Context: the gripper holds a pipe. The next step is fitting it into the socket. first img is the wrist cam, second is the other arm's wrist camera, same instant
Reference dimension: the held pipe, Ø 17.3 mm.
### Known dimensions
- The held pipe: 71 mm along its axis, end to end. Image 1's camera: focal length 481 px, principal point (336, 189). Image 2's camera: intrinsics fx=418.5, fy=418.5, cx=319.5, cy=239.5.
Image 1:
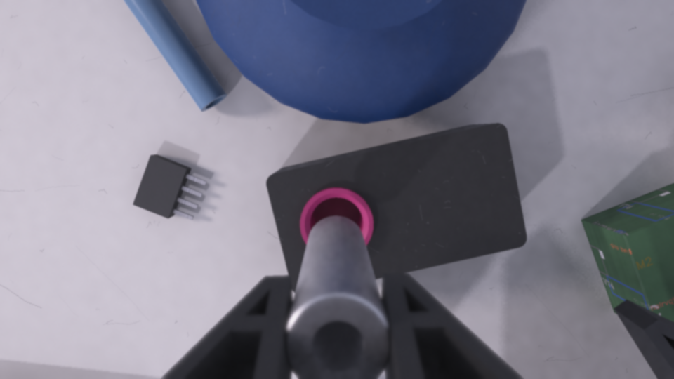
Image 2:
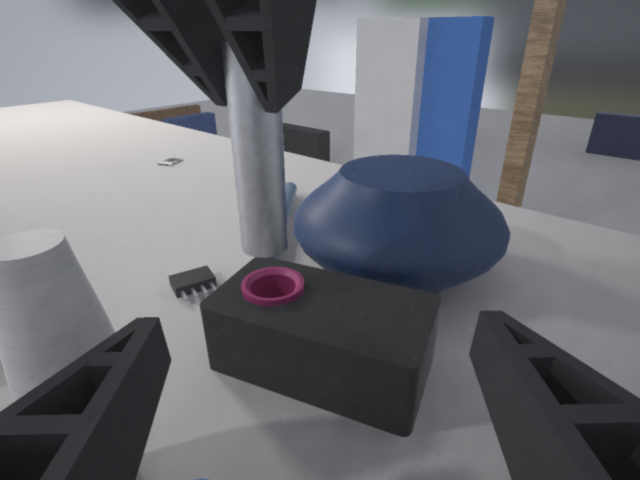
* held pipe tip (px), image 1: (336, 243)
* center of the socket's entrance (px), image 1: (336, 224)
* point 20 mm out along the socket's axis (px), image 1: (336, 237)
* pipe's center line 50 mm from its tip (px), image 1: (337, 301)
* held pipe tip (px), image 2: (265, 246)
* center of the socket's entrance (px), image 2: (272, 282)
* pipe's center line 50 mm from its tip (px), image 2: (255, 109)
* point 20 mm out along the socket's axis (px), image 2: (269, 237)
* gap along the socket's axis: 17.2 mm
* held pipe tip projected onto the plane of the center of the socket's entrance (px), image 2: (268, 285)
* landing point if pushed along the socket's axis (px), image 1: (336, 232)
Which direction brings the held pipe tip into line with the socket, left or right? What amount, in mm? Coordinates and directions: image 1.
right, 0.2 mm
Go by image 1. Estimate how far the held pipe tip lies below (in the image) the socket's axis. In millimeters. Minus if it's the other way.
2.6
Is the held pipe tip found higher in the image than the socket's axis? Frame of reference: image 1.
no
